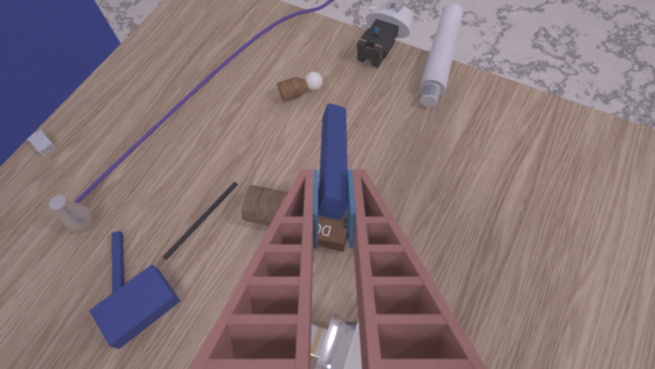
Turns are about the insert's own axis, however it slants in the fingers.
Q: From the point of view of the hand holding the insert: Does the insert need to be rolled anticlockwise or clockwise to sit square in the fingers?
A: Anticlockwise

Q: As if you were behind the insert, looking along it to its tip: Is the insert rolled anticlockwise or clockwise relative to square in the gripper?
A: Clockwise

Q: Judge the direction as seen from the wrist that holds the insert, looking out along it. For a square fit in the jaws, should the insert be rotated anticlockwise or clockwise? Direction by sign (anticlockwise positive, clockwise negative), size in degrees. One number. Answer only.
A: +18

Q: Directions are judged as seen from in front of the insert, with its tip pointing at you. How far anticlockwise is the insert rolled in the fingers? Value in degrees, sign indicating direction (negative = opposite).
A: +18

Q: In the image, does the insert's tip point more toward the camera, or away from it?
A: Away
